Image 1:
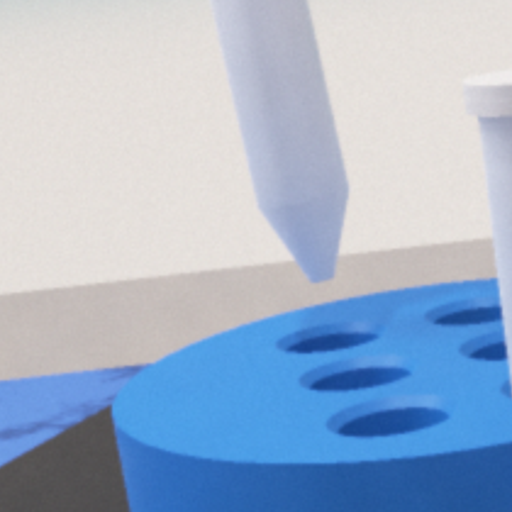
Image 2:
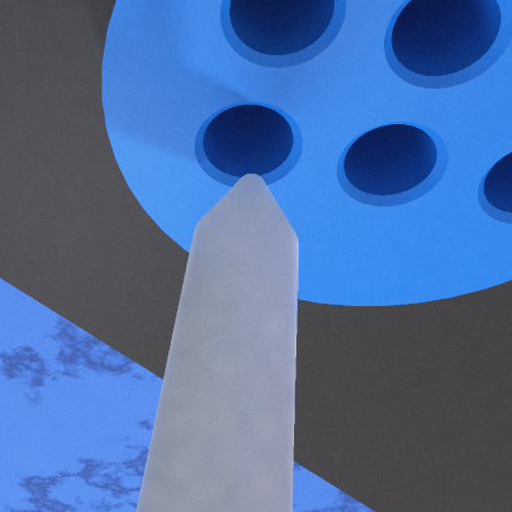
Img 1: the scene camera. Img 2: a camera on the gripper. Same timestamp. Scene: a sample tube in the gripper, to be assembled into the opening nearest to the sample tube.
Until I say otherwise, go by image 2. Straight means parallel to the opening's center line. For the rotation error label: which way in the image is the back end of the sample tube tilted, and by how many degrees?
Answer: Left, 7.8°
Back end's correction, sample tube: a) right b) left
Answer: a
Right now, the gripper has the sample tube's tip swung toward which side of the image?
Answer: Right
